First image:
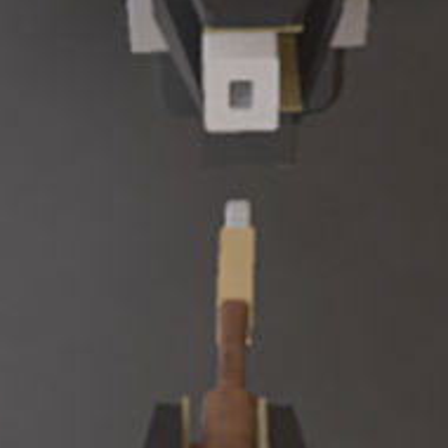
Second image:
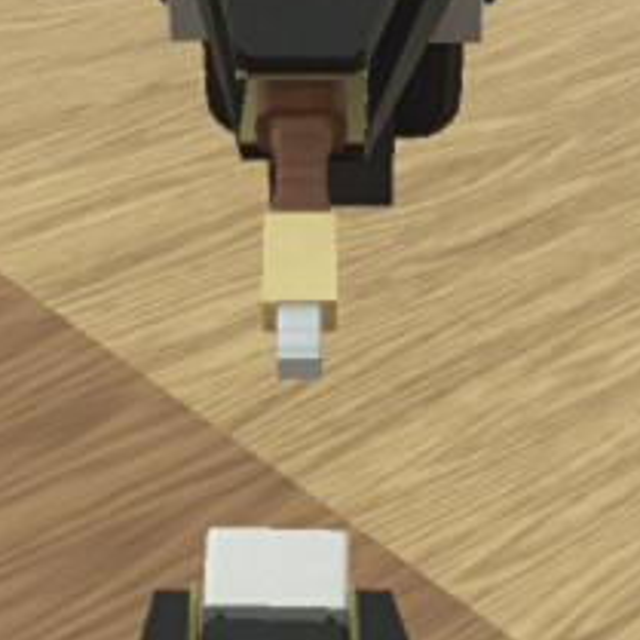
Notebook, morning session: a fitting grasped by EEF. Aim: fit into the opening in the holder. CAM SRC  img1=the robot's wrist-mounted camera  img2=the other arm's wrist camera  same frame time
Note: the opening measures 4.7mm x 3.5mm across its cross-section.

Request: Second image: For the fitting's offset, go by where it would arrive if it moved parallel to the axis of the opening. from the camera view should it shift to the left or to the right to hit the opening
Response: to the left

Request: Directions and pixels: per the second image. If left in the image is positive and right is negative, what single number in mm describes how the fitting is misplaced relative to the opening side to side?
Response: -1.6 mm

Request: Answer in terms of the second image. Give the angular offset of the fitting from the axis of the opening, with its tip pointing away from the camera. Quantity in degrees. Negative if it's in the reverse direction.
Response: 2.2

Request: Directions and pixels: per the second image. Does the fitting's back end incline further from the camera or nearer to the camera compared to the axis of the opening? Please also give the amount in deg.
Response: nearer, 2.2°

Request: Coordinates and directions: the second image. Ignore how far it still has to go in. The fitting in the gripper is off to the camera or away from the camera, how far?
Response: To the camera, 0.8 mm.

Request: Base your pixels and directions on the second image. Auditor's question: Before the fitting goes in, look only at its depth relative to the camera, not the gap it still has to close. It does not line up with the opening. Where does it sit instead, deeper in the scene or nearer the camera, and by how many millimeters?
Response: Nearer the camera, 0.8 mm

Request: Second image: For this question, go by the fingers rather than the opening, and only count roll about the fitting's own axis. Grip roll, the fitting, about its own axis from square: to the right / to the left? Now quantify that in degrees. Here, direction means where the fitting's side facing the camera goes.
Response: 0.0°

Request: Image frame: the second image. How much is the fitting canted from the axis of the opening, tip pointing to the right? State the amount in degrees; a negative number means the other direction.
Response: 0.3
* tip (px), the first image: x=238, y=214
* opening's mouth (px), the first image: x=241, y=95
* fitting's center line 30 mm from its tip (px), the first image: x=231, y=376
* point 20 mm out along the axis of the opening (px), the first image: x=243, y=180
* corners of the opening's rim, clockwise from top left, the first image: x=228, y=80, x=253, y=80, x=253, y=109, x=229, y=110
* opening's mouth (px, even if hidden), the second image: x=276, y=571
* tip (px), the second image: x=299, y=369
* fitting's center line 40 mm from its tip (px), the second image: x=301, y=114
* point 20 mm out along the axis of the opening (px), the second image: x=280, y=411
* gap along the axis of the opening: 25.0 mm
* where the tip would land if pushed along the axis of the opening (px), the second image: x=296, y=565
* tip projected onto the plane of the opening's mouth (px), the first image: x=235, y=105
